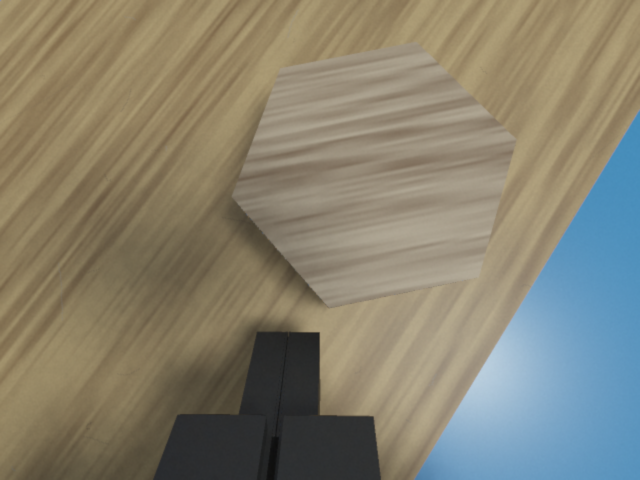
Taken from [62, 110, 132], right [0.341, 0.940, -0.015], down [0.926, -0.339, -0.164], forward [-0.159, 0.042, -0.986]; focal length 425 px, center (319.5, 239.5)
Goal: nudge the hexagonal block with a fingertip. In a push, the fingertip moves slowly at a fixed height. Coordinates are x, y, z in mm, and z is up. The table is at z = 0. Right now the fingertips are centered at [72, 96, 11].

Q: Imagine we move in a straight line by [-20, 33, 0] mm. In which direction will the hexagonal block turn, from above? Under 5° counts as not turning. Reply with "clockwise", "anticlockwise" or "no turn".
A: anticlockwise

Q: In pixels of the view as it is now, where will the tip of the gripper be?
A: [376, 255]

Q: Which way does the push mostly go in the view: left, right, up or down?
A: up

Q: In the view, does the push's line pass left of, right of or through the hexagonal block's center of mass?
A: Right of it

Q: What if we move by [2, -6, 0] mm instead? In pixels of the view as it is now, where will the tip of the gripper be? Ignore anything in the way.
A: [270, 378]

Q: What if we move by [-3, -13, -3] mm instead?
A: [245, 370]

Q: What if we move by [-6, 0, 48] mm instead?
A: [254, 365]
